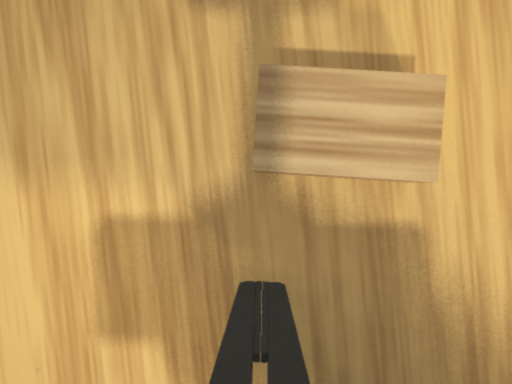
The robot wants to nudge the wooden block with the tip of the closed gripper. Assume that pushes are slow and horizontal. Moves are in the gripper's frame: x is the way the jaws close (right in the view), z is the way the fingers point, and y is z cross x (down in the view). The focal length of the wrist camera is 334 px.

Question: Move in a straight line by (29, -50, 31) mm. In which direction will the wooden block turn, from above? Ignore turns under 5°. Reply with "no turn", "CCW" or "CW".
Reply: no turn
